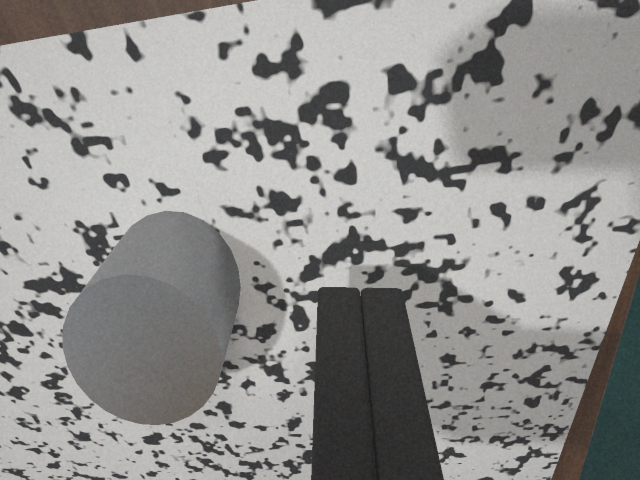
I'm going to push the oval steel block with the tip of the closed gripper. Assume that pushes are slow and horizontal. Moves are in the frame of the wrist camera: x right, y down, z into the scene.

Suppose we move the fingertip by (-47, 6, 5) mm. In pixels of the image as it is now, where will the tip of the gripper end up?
(200, 321)

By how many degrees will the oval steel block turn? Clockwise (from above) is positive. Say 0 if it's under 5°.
0
